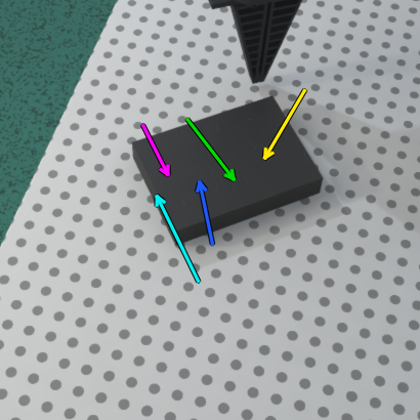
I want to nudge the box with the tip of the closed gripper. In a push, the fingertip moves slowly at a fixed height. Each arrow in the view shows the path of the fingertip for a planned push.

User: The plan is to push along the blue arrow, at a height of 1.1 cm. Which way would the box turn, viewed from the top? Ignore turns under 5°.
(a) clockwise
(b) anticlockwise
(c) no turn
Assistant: a
